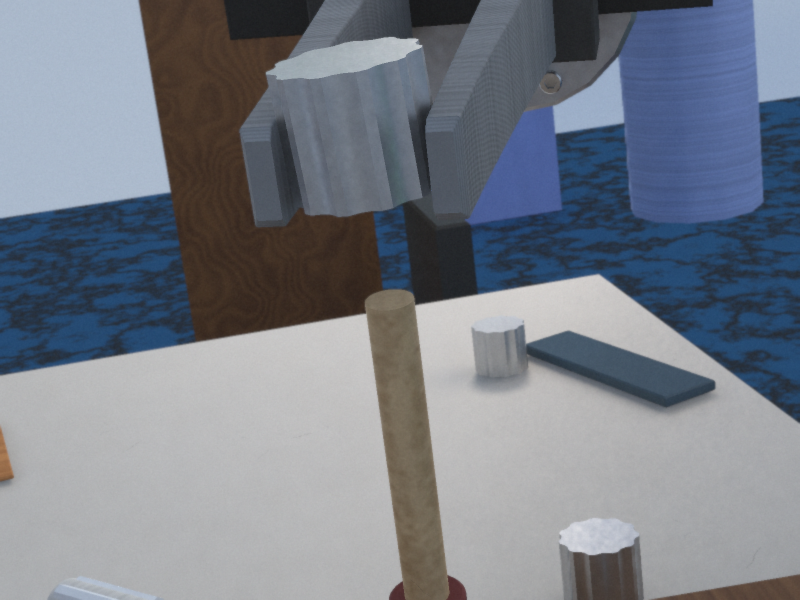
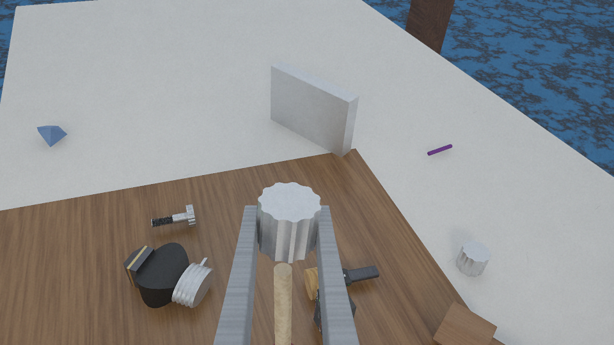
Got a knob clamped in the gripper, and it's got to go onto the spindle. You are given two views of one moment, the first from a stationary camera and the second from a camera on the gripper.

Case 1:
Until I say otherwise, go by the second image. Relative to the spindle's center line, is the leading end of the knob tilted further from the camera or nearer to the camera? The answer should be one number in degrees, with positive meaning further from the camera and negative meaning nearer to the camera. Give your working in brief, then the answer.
Leading end at (285, 241)
10 mm back along its center line: (288, 221)
If it were straight, that would be at (285, 220)
The difference has a component of 0.7 px nearer to the camera
At about 1.77 px/mm, that's 0.7 / 1.77 = 0.4 mm
Its tail end leans asin(0.4 / 10) = 2° that way, so its leading end points further from the camera
=> 2
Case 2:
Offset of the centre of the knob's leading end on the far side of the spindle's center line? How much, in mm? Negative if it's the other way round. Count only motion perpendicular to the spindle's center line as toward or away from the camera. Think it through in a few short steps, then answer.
The second image: leading end at (285, 241), spindle at (282, 269)
The first image: leading end at (370, 189), spindle at (389, 299)
Let g be the gap along the axis, d the offset away from the second image's camera, and s the offset to the right in the second image
s ≈ 1.2 mm
In the second image it looks 10.3 mm out along the axis: 0.7 g + 0.72 d = 10.3
In the first image it looks 16.0 mm out along the axis: 0.91 g - 0.4 d + 0.09 s = 16.0
Solving: g = 16.6 mm, d = -1.9 mm
=> -1.9
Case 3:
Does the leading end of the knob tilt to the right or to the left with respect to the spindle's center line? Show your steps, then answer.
Leading end at (285, 241)
10 mm back along its center line: (288, 221)
If it were straight, that would be at (285, 220)
The difference has a component of 2.0 px to the right
At about 2.78 px/mm, that's 2.0 / 2.78 = 0.7 mm
Its tail end leans asin(0.7 / 10) = 4° that way, so its leading end points to the left
=> Left
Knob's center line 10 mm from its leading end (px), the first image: (357, 122)
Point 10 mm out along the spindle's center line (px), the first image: (381, 237)
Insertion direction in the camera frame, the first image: [0.11, 0.91, 0.41]
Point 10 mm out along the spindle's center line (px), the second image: (282, 250)
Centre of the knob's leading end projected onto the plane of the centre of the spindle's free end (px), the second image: (285, 272)
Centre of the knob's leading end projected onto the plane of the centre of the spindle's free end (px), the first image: (383, 294)
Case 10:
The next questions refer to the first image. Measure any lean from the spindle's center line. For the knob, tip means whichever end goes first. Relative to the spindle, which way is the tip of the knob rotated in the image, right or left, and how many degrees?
Right, 4 degrees
